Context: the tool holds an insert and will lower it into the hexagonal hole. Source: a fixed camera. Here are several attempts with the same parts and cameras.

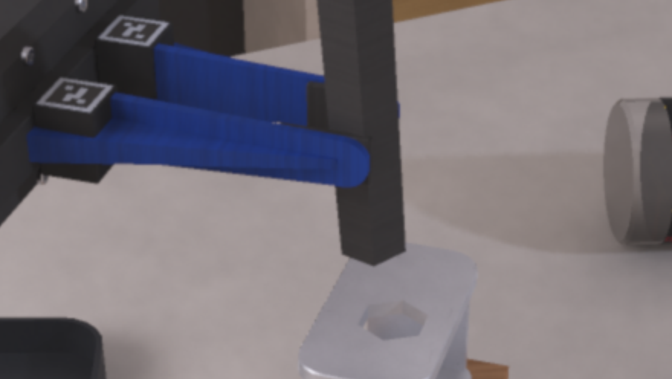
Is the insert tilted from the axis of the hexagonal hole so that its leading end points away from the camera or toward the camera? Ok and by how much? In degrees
Away, 14 deg
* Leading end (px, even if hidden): (373, 241)
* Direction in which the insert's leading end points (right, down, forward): [0.02, 0.62, 0.78]

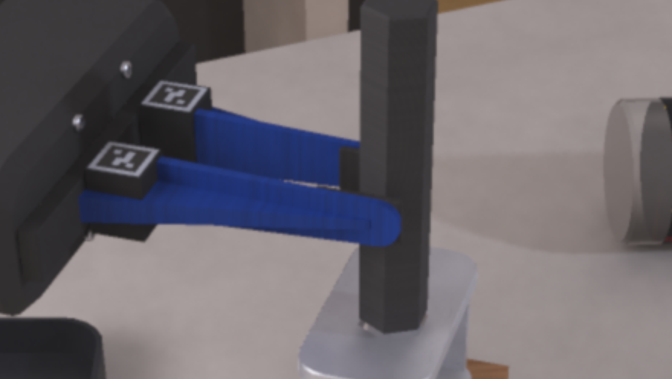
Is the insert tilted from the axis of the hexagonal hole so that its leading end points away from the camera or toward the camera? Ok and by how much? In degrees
0 deg
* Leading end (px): (393, 316)
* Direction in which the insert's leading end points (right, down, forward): [-0.03, 0.79, 0.61]

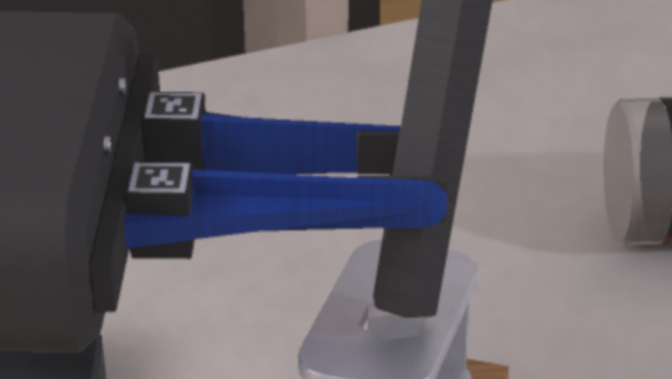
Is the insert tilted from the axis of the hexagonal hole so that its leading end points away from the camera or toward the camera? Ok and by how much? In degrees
Toward, 17 deg
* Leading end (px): (403, 307)
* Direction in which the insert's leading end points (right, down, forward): [-0.17, 0.93, 0.33]

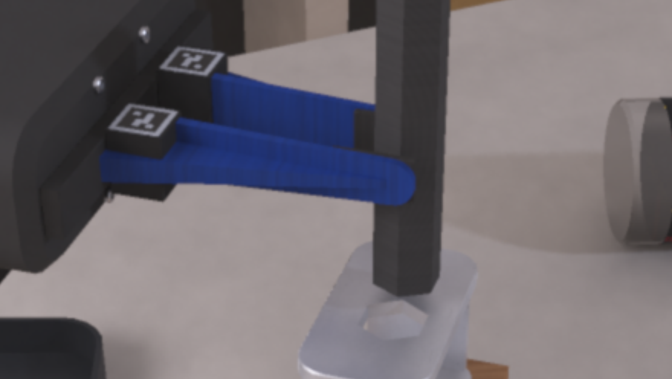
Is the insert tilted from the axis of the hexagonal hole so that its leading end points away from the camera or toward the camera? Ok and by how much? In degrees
Toward, 4 deg
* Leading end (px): (406, 281)
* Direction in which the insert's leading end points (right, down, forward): [-0.04, 0.84, 0.55]

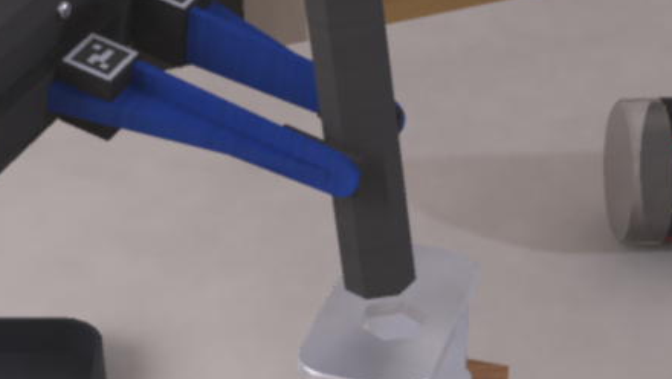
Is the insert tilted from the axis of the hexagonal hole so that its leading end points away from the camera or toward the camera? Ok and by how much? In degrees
Toward, 12 deg
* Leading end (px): (380, 286)
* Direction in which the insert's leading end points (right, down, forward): [0.10, 0.89, 0.44]

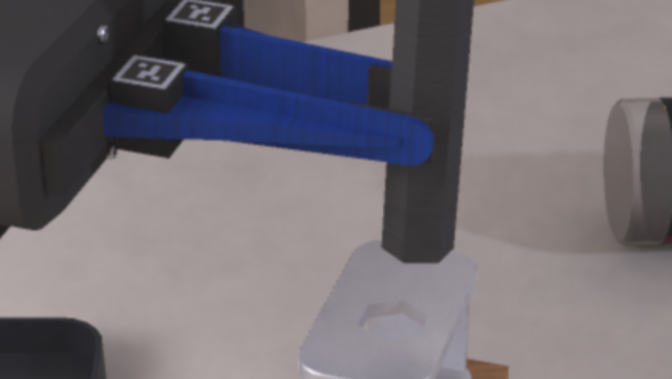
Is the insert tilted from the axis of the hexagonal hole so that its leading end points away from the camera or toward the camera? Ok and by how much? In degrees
Toward, 7 deg
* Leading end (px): (417, 250)
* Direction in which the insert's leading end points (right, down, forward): [-0.07, 0.86, 0.50]
